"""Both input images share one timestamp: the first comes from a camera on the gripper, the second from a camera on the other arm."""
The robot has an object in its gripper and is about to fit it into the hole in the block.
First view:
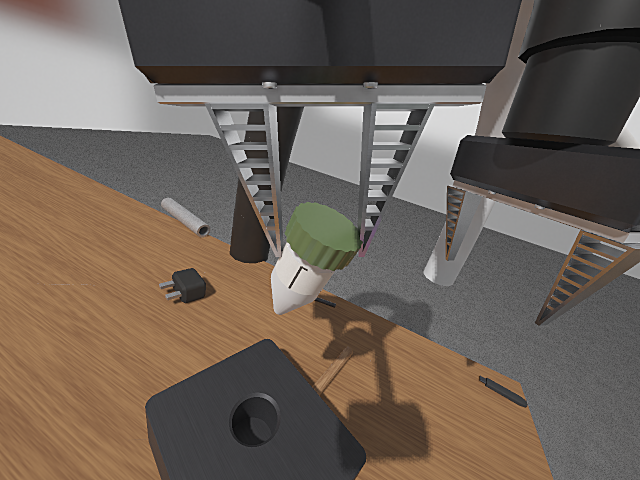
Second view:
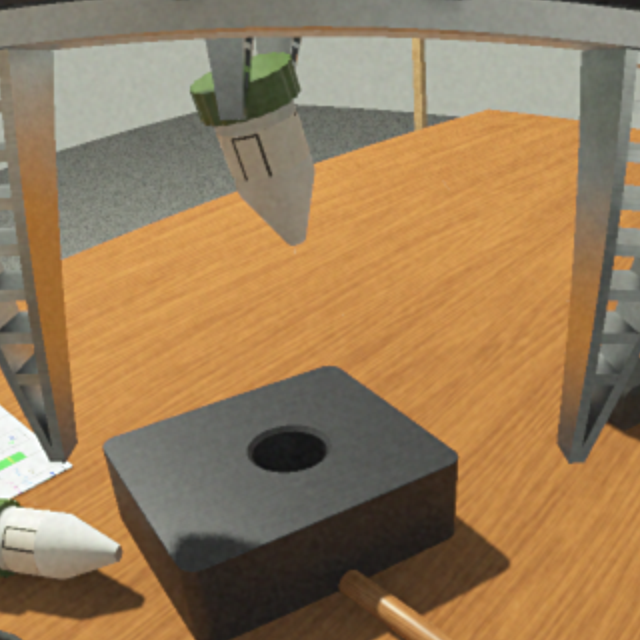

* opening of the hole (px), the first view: (255,417)
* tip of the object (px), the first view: (279,309)
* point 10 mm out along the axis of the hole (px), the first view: (257,409)
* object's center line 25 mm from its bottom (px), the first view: (295,282)
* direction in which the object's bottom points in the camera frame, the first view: [-0.43, 0.73, 0.53]
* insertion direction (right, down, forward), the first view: [-0.23, 0.87, 0.43]
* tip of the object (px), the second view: (296,240)
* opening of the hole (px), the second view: (289,447)
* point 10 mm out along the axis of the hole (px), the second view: (287,427)
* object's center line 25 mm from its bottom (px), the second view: (276,178)
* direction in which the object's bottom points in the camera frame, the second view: [0.27, 0.72, 0.64]
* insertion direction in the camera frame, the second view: [0.06, 0.85, 0.52]
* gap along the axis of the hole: 89.0 mm
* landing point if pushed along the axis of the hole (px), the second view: (313,450)
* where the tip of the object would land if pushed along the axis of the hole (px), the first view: (259,402)
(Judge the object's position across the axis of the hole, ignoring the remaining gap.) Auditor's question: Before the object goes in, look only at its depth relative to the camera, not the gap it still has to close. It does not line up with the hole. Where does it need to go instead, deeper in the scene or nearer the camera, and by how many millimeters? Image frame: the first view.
Nearer the camera, 10.4 mm
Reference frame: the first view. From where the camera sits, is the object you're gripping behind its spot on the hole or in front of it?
Behind
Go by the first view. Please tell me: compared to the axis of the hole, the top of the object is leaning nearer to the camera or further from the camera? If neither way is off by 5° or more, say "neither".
nearer
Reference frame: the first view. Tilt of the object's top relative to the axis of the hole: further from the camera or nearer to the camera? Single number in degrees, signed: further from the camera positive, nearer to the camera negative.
-9
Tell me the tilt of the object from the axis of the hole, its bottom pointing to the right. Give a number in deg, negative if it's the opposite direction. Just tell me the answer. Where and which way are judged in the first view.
-12
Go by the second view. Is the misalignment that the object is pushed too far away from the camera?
No
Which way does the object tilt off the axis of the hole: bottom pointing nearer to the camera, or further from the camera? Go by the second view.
further
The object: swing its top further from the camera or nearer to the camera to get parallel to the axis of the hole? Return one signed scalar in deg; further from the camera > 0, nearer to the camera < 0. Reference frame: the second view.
9
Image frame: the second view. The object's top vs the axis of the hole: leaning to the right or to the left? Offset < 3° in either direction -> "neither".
left
